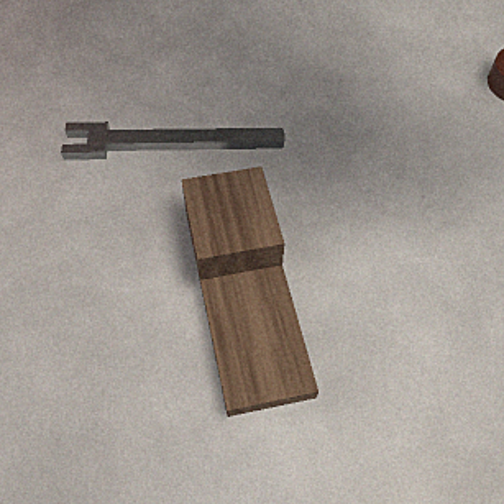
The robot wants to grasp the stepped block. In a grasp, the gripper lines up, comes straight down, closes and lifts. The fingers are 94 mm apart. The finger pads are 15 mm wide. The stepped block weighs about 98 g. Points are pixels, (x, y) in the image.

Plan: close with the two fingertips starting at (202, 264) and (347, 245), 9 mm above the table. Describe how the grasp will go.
A finger hits the stepped block on the way in.
